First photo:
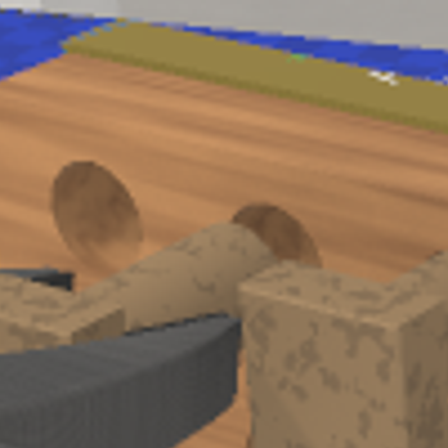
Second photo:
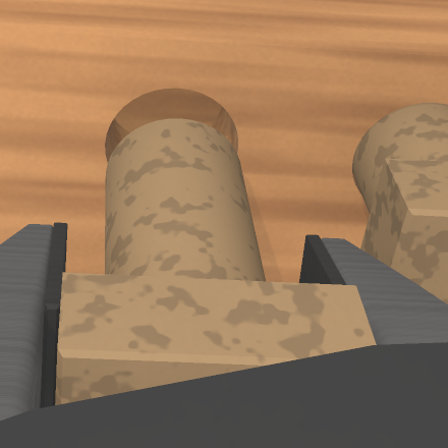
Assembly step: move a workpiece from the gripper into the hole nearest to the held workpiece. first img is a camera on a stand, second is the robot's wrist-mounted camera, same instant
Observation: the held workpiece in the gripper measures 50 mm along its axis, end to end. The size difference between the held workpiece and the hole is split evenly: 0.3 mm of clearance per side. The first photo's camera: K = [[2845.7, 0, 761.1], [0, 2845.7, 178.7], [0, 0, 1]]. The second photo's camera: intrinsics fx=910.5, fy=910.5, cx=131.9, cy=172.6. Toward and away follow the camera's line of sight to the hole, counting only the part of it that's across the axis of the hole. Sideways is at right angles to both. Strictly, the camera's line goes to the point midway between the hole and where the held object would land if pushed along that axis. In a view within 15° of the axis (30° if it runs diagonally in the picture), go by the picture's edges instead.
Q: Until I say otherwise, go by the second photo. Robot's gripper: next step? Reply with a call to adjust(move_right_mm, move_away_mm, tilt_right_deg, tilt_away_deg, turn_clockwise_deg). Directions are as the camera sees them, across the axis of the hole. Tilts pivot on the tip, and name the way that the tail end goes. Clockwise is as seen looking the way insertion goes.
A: adjust(0.2, 0.0, 0, 0, 0)
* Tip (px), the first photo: (245, 277)
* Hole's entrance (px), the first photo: (274, 262)
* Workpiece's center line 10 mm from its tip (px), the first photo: (200, 301)
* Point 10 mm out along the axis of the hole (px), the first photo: (230, 286)
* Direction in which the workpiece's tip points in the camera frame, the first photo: [0.52, -0.32, 0.79]
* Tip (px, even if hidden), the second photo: (172, 171)
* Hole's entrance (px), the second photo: (171, 147)
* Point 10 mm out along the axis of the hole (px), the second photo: (175, 186)
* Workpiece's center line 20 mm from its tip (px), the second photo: (182, 262)
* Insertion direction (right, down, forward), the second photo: [-0.02, -0.55, 0.83]
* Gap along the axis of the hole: 6 mm
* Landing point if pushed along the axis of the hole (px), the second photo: (170, 147)
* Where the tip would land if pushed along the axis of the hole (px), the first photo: (273, 262)
